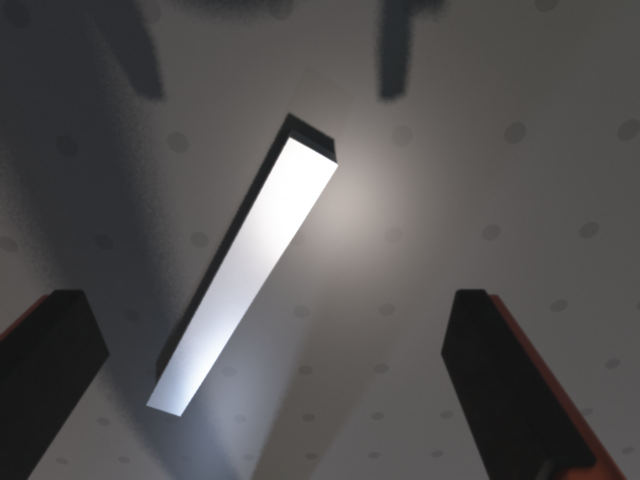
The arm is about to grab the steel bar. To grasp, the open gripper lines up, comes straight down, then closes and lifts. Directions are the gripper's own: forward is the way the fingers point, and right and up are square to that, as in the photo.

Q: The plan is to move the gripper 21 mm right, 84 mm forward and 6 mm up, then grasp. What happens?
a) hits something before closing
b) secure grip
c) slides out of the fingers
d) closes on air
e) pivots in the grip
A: e

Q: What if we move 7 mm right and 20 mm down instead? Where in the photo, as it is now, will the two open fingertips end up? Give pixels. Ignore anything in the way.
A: (154, 385) and (461, 384)

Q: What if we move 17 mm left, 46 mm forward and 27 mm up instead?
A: (96, 144) and (357, 144)
